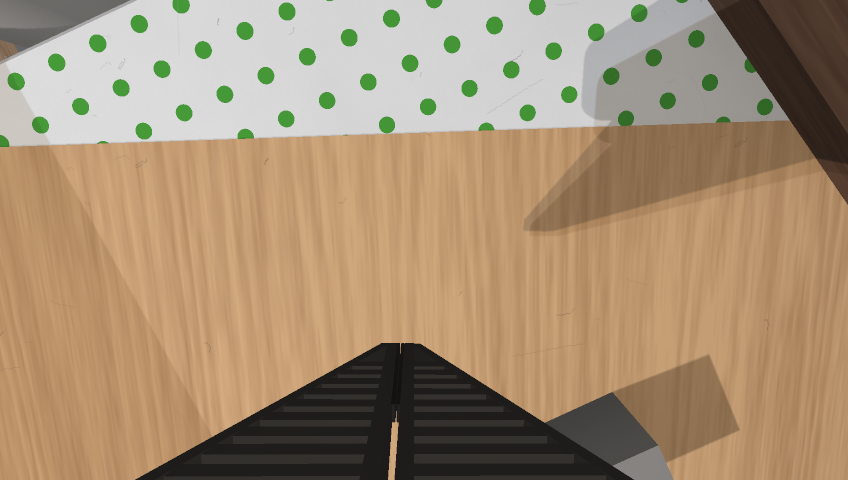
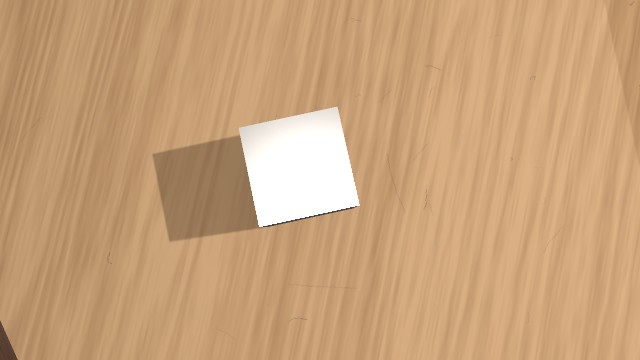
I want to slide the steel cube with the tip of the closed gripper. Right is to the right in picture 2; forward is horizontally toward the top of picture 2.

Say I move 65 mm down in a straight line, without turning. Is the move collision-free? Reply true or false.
false
